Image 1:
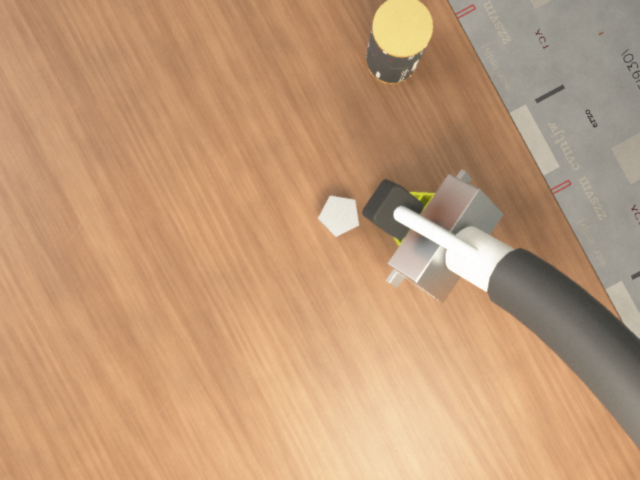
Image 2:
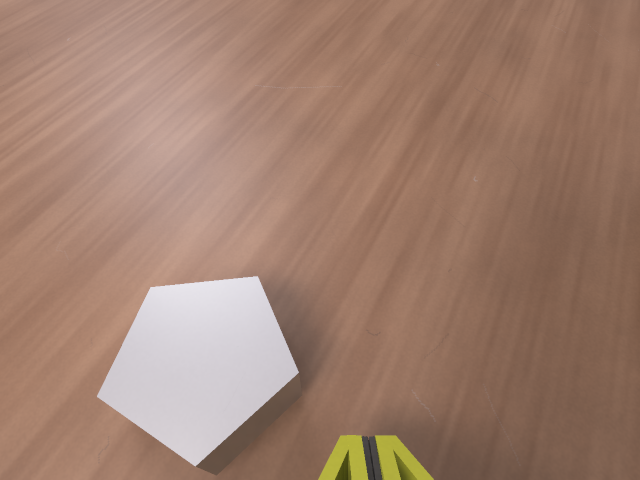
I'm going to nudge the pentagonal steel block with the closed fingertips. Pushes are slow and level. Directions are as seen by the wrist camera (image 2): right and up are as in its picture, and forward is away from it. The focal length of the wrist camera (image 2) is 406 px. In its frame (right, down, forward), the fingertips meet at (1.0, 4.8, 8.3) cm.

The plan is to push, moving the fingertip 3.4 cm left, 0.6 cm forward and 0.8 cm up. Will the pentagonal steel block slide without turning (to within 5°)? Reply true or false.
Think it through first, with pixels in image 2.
The push goes from (366, 472) to (207, 420).
In image 2, it goes mostly left.
The center of mass is at (210, 366).
The push's line passes below the center of mass.
Pushing left, below the center of mass, turns it clockwise.
Answer: false
